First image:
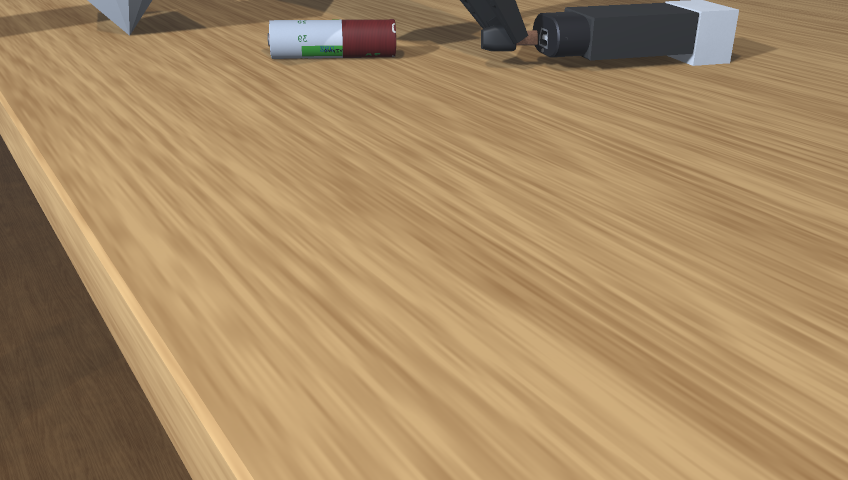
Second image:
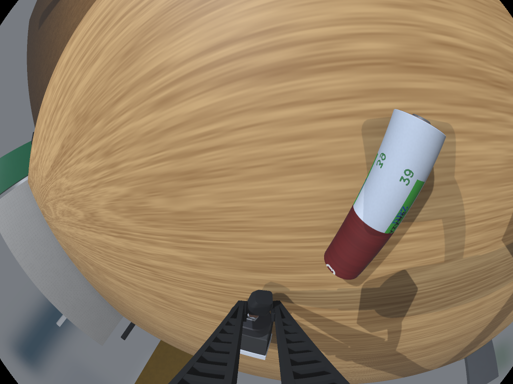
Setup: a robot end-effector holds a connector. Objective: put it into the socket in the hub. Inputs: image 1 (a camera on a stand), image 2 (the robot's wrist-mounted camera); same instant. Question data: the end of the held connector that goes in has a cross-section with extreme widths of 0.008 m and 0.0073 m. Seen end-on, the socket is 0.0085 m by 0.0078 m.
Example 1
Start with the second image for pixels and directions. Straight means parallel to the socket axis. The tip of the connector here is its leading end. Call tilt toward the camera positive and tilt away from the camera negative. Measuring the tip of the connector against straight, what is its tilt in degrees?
-4.2°

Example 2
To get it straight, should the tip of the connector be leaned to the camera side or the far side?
Lean it 4.2° to the camera side.

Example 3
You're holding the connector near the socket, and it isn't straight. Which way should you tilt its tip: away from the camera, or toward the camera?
toward

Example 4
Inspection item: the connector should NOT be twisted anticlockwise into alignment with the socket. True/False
True

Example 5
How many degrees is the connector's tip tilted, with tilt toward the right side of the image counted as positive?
-14.0°

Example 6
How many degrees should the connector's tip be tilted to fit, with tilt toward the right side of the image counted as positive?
14.0°

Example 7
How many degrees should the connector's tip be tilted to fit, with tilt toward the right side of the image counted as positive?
14.0°

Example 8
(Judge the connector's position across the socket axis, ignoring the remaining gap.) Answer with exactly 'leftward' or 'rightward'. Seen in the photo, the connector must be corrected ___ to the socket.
leftward

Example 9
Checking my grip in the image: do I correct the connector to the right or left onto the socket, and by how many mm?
Left, 1.2 mm
